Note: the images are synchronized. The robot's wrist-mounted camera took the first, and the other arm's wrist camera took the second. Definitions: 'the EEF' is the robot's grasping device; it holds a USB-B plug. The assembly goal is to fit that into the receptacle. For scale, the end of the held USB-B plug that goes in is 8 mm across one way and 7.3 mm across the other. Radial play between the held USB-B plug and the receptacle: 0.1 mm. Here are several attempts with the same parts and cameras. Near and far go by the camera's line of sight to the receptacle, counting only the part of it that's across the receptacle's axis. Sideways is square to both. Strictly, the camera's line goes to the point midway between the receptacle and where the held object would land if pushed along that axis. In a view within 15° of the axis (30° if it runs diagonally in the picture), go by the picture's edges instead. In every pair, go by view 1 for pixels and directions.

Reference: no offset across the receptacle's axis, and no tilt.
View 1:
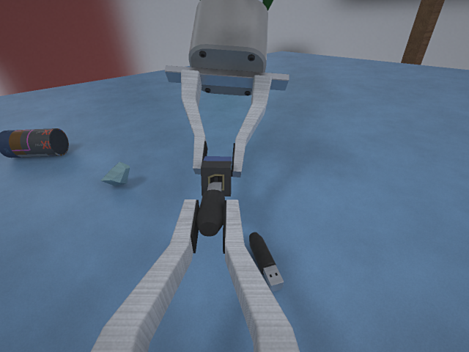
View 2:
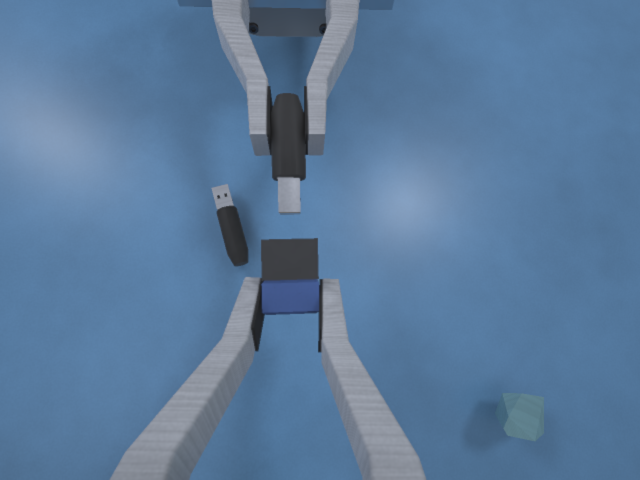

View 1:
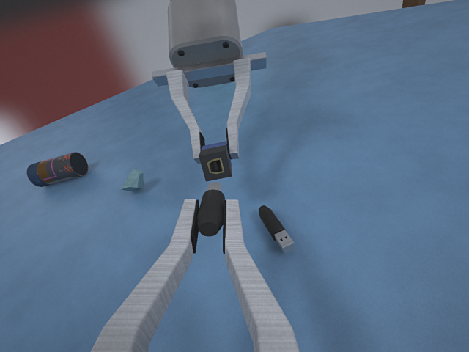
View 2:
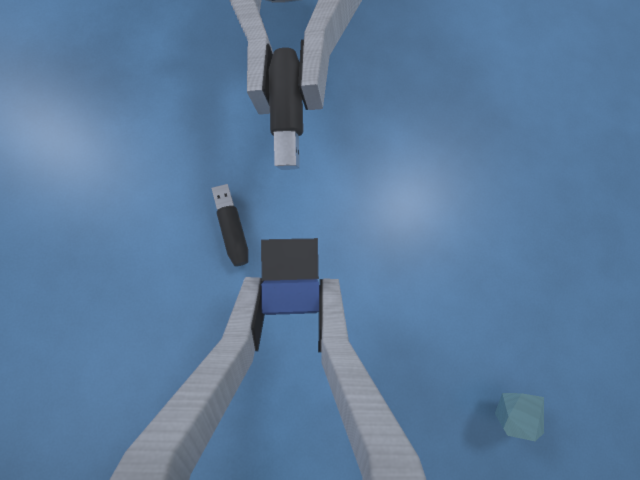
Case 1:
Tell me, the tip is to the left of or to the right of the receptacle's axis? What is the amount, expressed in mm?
1.7 mm right
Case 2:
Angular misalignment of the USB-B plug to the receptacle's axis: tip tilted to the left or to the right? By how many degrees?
1° right
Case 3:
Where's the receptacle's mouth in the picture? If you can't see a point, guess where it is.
(215, 166)
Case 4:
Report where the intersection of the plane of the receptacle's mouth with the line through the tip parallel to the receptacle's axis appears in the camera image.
(217, 171)

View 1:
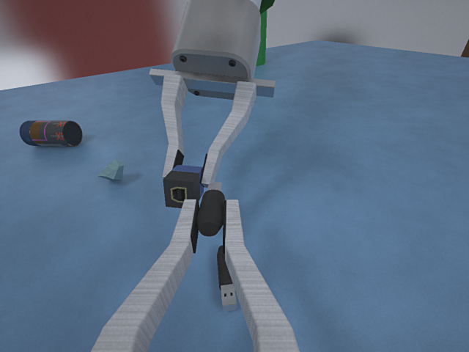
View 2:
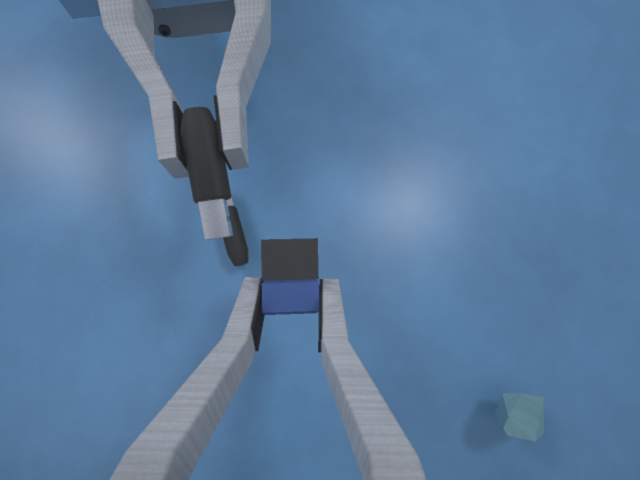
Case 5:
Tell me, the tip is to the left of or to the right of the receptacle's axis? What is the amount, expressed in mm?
16.0 mm right
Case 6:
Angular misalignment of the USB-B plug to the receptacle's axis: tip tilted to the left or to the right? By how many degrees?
6° left
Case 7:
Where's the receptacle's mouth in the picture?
(178, 194)
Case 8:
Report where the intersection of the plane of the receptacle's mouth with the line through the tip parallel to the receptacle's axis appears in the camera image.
(215, 187)

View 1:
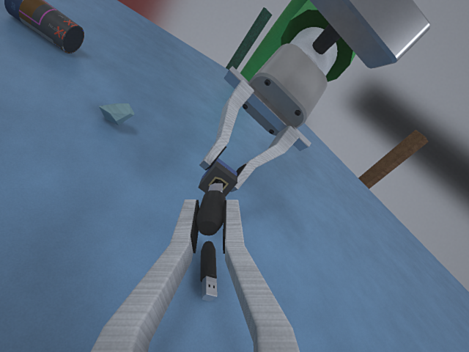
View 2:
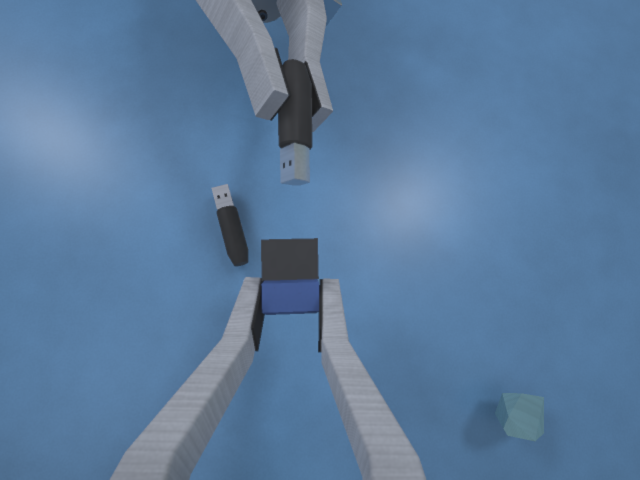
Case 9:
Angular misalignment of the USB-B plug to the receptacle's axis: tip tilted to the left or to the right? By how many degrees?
1° right
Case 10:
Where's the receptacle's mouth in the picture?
(217, 185)
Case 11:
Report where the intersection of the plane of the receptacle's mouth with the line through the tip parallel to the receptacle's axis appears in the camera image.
(218, 178)

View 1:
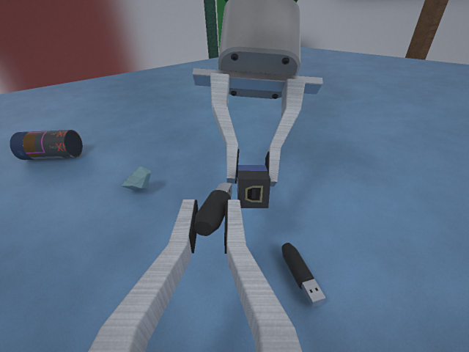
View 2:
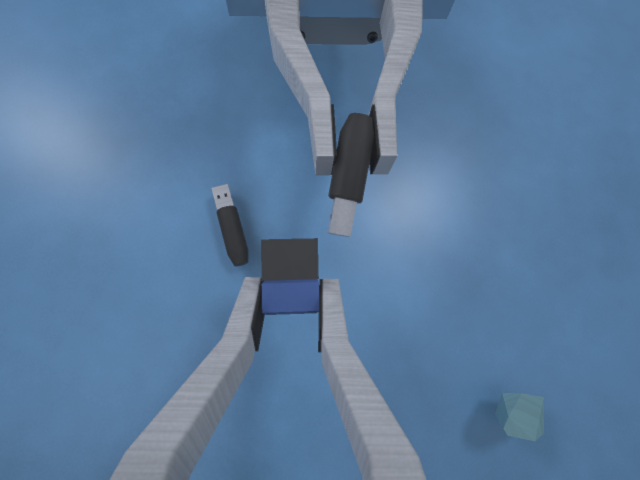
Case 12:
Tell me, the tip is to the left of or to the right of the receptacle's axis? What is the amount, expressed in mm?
15.9 mm left
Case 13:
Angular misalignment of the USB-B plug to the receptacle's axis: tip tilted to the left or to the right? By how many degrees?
12° right
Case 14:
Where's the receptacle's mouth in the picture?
(253, 194)
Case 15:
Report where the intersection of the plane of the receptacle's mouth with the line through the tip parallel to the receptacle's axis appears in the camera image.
(225, 188)
